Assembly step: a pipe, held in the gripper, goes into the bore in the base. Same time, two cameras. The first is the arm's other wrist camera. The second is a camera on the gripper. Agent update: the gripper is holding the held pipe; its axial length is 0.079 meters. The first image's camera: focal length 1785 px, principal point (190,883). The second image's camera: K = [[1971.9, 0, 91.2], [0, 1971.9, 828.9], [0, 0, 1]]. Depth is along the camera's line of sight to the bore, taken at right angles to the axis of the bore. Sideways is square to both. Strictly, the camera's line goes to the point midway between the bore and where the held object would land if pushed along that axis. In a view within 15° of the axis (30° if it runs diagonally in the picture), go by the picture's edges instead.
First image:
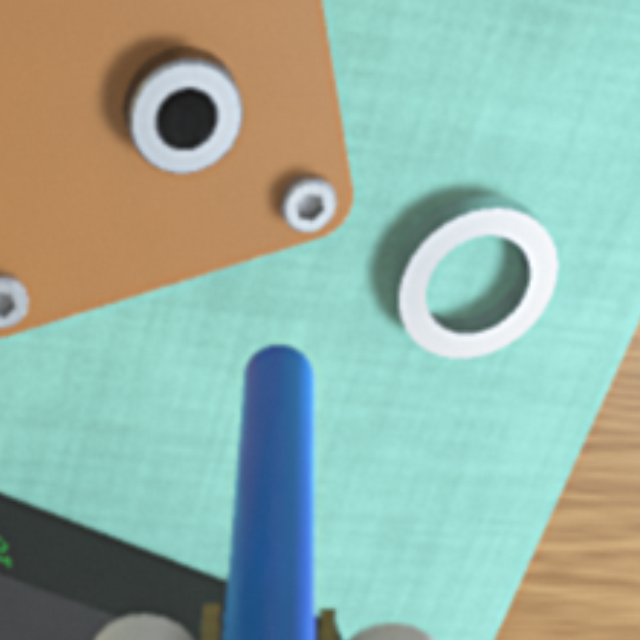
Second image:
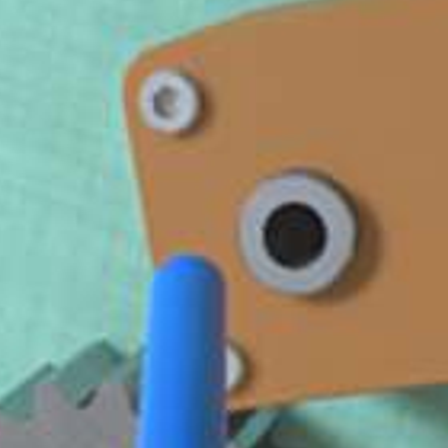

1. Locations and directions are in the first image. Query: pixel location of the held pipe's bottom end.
(278,378)
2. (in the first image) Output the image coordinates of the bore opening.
(186,119)
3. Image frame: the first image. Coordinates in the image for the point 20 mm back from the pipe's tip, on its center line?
(274,474)
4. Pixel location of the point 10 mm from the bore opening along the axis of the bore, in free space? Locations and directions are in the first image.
(205,164)
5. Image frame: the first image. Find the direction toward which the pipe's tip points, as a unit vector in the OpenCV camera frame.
[0.05, -0.62, 0.78]
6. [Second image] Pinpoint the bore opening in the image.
(294,236)
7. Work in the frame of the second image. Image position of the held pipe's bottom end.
(188,291)
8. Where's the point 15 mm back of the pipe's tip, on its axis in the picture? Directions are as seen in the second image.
(185,369)
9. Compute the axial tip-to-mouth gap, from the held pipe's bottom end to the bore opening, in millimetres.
44 mm
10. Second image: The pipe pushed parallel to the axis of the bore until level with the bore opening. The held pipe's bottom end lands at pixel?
(296,202)
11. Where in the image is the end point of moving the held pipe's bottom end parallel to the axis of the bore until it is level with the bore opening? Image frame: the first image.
(187,149)
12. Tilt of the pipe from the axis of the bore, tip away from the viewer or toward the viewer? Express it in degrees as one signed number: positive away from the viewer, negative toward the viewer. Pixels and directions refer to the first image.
15
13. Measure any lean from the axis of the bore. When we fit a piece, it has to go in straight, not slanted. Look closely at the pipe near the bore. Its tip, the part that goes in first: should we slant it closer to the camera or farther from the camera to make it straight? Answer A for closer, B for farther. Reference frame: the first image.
A
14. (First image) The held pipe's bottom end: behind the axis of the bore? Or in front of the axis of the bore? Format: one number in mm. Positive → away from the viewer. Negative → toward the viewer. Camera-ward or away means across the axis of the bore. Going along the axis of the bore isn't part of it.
3
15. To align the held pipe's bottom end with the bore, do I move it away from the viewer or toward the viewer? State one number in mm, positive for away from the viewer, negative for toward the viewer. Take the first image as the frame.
-3
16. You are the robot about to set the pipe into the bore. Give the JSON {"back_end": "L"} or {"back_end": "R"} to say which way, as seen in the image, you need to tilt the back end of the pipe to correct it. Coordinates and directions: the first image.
{"back_end": "R"}
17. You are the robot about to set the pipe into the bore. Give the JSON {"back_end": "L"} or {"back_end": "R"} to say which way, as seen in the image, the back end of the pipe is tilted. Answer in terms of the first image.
{"back_end": "L"}
